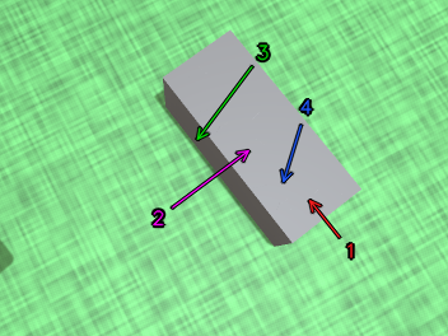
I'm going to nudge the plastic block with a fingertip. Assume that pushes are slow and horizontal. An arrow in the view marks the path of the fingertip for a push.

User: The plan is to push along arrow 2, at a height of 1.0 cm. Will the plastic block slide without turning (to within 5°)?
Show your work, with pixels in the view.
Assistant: The push goes from [172, 207] to [248, 151].
In the view, it goes mostly right.
The center of mass is at [253, 143]. Projected to the push's height, it's at [249, 150].
The push's line passes through the center of mass.
Pushing right, through the center of mass, slides it with almost no turn.
Answer: Yes
